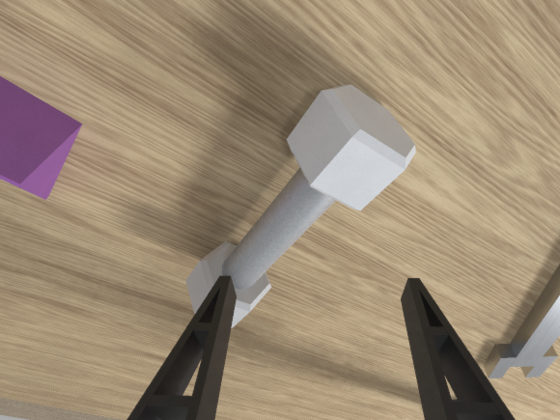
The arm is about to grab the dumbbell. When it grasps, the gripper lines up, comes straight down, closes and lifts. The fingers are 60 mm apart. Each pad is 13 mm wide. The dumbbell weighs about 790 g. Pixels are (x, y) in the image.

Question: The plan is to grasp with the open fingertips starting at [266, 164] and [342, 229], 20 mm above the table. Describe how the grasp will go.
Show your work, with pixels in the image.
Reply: Way in: clear.
The fingers overlap it by 14 mm from their tips.
Width at the pads: 28 mm
Once gripped, the pads press on it about 15° from head-on.
Weight: about 790 g
Center of mass: [277, 229], 27 mm horizontally from the middle of where it's gripped
That's more twist than the pads can resist.
Answer: It swings in the fingers, since they grip too far from its center of mass.
